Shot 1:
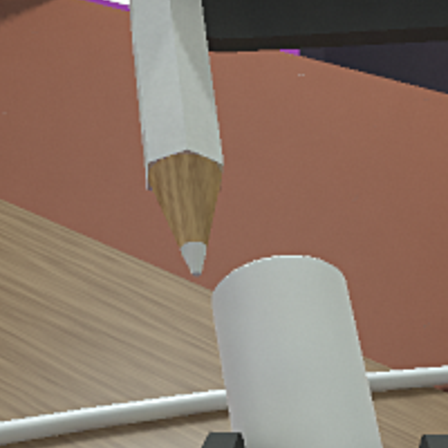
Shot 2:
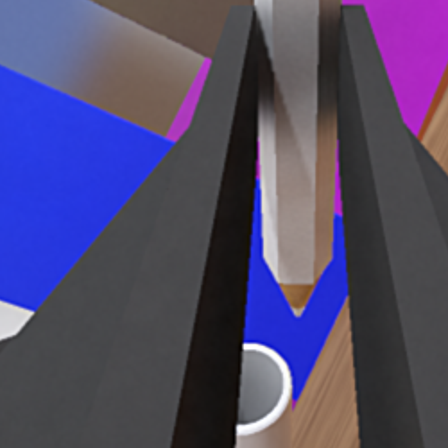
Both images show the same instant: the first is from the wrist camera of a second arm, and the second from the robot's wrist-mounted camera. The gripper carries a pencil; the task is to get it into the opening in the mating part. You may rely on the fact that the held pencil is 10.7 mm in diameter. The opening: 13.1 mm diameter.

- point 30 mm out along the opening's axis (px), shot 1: (240, 92)
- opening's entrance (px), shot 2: (244, 385)
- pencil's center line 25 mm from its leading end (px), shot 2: (298, 215)
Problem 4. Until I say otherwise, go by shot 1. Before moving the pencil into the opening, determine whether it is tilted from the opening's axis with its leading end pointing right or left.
left
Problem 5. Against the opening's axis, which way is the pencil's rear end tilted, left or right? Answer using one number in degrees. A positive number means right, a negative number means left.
2
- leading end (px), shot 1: (196, 274)
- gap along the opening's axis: 8.5 mm
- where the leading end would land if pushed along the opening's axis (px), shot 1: (205, 333)
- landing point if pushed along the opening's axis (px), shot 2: (297, 343)
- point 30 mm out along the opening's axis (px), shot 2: (236, 268)
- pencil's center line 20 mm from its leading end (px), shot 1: (181, 145)
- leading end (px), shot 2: (298, 313)
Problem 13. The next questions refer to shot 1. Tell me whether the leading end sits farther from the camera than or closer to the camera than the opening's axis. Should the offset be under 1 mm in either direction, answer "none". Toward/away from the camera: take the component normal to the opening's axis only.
farther
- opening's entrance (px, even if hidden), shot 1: (279, 292)
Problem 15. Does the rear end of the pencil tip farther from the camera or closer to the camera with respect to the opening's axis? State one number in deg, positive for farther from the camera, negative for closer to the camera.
0
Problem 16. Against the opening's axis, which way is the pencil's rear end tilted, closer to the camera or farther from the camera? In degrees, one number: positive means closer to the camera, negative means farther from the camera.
0
